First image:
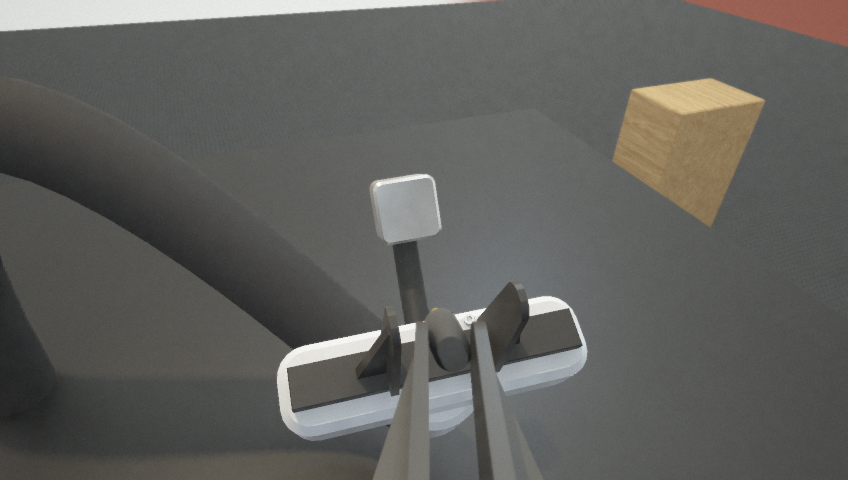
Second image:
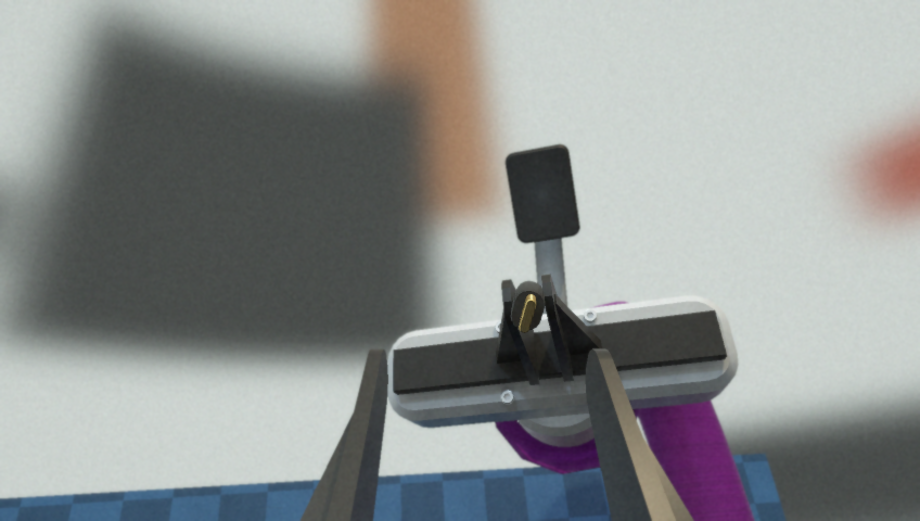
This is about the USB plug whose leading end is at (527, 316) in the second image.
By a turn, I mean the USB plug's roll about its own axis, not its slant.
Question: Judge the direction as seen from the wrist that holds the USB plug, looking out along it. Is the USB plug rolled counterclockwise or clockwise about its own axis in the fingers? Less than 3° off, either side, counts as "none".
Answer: counterclockwise
